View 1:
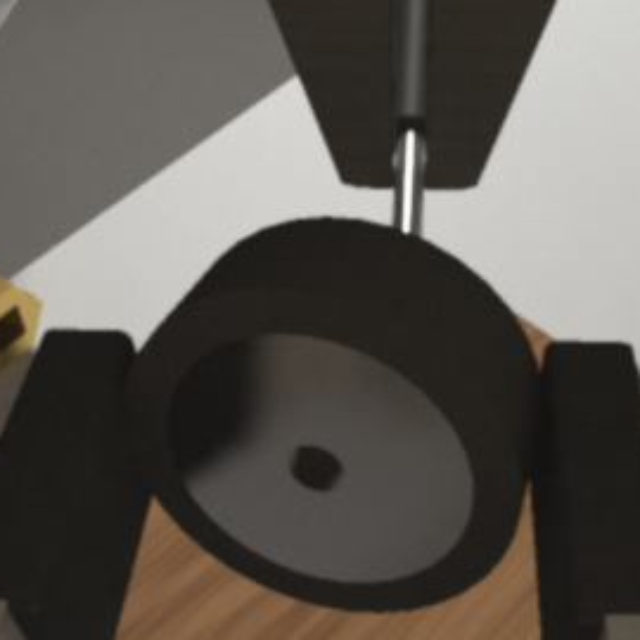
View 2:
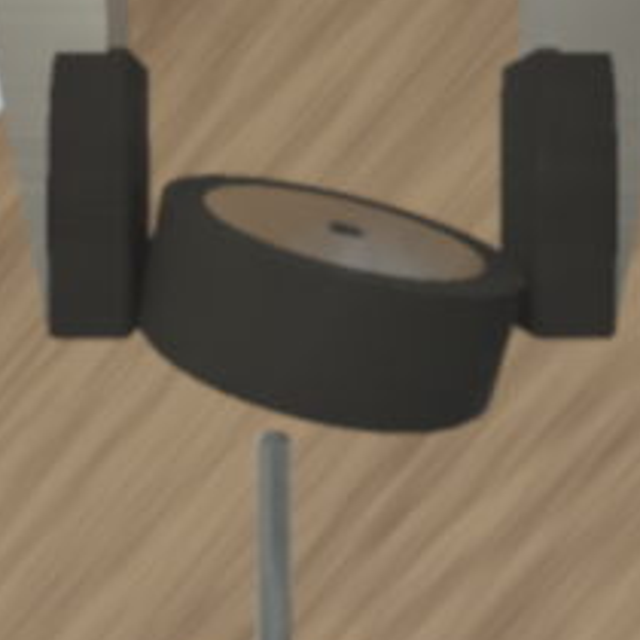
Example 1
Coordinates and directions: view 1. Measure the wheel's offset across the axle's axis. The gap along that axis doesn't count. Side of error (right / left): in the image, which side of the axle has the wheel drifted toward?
Left
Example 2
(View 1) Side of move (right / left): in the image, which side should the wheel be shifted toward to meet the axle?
Right
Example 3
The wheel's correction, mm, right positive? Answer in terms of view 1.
3.8 mm
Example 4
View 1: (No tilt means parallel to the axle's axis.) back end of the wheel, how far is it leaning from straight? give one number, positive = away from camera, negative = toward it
-11°
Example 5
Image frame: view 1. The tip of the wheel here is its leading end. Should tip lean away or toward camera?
toward
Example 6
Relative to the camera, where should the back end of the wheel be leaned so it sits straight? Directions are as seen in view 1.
Away from the camera
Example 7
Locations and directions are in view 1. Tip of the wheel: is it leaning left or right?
Right.
